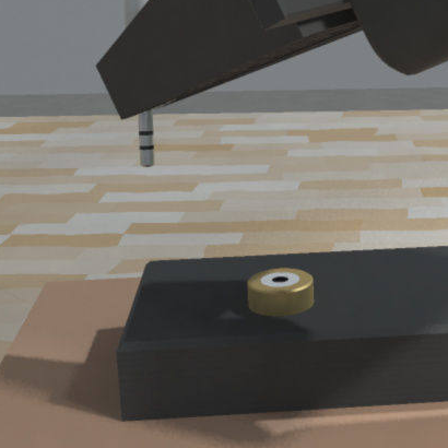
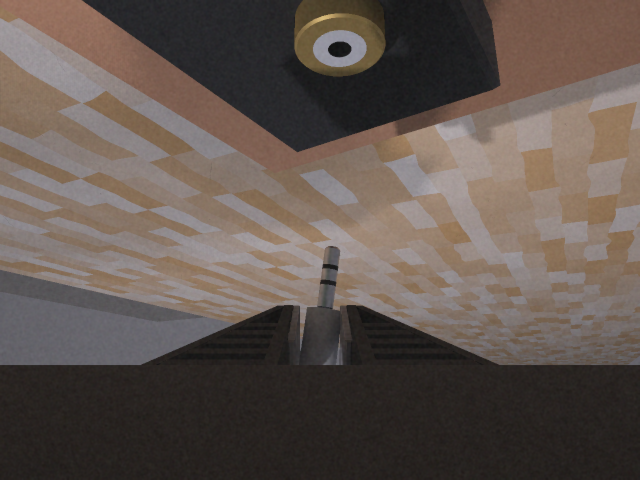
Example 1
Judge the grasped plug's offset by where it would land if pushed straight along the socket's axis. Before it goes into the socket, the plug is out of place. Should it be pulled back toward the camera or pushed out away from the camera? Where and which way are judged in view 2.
Pulled back
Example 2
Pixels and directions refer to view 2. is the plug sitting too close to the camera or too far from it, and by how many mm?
too far from the camera, 37.1 mm
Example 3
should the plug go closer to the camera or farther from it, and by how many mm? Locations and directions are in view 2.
closer to the camera, 37.1 mm
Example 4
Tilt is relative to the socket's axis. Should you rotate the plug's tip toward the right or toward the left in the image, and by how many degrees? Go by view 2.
Toward the left, 7.9°
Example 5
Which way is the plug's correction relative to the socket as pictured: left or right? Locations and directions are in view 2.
Right
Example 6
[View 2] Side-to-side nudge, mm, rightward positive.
1.7 mm
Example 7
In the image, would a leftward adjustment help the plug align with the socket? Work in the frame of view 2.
No
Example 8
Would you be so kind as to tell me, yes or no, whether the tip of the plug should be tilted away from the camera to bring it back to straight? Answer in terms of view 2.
Yes
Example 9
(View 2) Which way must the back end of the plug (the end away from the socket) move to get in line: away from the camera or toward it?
Toward it
